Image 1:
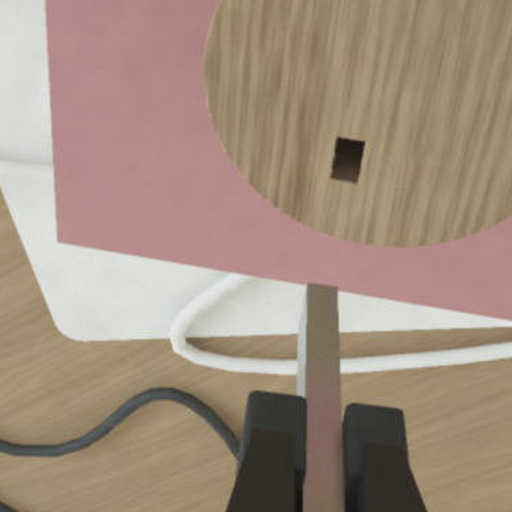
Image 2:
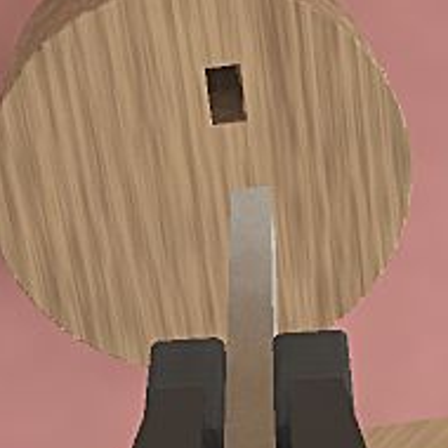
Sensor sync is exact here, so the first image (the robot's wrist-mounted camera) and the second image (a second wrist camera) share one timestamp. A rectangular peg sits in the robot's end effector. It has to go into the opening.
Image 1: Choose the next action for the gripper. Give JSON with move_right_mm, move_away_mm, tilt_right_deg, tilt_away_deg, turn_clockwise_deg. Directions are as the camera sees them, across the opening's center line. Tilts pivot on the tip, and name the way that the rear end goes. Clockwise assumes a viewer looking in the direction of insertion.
{"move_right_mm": 0.7, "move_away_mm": 0.4, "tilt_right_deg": -6, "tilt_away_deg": 7, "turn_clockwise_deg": -2}

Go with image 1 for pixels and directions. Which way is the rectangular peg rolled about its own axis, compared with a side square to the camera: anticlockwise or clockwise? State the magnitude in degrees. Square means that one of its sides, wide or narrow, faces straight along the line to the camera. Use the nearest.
clockwise, 9.1°

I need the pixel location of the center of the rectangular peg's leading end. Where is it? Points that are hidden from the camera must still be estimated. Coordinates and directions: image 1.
[317, 308]

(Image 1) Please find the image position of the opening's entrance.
[347, 160]

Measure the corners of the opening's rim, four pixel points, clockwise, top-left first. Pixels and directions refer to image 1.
[336, 137], [365, 142], [358, 183], [330, 179]

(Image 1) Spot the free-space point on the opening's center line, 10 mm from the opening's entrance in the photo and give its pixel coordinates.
[343, 183]

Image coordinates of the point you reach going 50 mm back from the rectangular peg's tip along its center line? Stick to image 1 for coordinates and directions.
[317, 482]

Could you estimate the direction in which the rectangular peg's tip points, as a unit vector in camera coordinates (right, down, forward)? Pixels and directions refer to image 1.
[0.00, -0.54, 0.84]

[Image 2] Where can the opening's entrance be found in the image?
[225, 95]

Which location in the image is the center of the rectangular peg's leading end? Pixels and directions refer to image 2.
[253, 217]

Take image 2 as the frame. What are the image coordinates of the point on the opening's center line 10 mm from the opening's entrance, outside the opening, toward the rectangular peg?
[229, 112]

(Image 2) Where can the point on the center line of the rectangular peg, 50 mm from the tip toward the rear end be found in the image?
[253, 433]

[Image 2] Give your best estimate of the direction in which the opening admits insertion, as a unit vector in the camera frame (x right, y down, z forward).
[-0.09, -0.42, 0.91]

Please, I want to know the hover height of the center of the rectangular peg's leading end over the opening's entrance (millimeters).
56.5 mm

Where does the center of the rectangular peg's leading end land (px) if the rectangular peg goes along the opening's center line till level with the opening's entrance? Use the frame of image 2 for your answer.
[229, 96]

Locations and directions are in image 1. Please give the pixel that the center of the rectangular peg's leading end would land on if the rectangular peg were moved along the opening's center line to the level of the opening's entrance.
[344, 159]

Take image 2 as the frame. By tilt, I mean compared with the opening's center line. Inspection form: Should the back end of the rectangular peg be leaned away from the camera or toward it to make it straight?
The back end should be leaned 7.0° toward the camera.

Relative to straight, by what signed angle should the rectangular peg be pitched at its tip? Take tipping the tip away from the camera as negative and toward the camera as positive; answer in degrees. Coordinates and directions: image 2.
-7.0°
